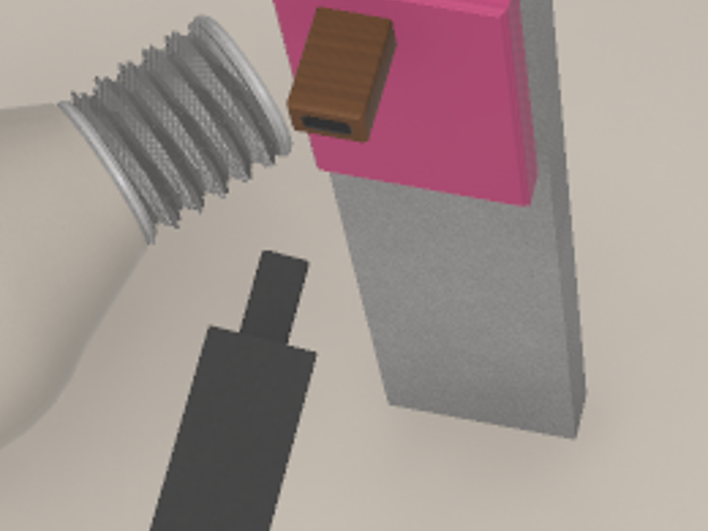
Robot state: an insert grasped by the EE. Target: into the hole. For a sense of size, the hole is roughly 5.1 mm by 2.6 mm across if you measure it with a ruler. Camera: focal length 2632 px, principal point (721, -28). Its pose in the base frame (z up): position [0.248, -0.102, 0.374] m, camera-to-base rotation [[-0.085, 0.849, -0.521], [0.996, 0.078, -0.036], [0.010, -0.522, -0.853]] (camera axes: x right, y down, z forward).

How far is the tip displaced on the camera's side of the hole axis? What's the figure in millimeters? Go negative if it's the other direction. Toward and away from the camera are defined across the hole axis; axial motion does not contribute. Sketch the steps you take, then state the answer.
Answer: Tip at (285, 258), hole at (326, 125)
Gap along the axis ≈ 19.7 mm
Pushed straight in, it lands at (338, 88)
Its miss has a component of 39.2 px nearer to the camera
Scale that way ≈ 4.2 px/mm
Offset = 39.2 / 4.2 = 9.3 mm
Answer: 9.3
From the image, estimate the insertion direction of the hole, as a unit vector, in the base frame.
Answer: [-0.99, 0.11, 0.00]
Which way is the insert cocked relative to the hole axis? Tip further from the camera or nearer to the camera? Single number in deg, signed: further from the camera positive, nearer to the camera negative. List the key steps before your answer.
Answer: Tip at (285, 258)
20 mm back along its center line: (231, 452)
If it were straight, that would be at (228, 445)
The difference has a component of 7.5 px further from the camera
At about 3.39 px/mm, that's 7.5 / 3.39 = 2.2 mm
Its rear end leans asin(2.2 / 20) = 6° that way, so its tip points nearer to the camera
Answer: -6
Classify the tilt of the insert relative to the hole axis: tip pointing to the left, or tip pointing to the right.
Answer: left
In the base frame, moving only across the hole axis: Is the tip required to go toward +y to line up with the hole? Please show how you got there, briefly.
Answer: Move to the right ≈ 0.0 mm, along [0.10, 0.96, -0.25]
Move further from the camera ≈ 9.3 mm, along [-0.03, -0.25, -0.97]
y: 0.0 × 0.96 + 9.3 × -0.25 = -2.3 mm
Answer: no
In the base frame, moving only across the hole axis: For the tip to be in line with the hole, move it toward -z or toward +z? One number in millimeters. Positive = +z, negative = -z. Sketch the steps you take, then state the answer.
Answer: Move to the right ≈ 0.0 mm, along [0.10, 0.96, -0.25]
Move further from the camera ≈ 9.3 mm, along [-0.03, -0.25, -0.97]
z: 0.0 × -0.25 + 9.3 × -0.97 = -9.0 mm
Answer: -9.0
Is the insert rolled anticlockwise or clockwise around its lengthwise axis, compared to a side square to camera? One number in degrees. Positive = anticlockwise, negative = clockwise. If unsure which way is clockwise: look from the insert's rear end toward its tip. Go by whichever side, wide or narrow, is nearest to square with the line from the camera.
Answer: 0
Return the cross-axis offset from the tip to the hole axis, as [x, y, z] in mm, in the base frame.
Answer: [-0.2, -2.3, -9.0]
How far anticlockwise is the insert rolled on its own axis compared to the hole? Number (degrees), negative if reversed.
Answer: -14
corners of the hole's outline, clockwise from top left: (302, 115), (348, 123), (351, 135), (305, 127)
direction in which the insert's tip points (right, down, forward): [0.19, -0.89, 0.41]
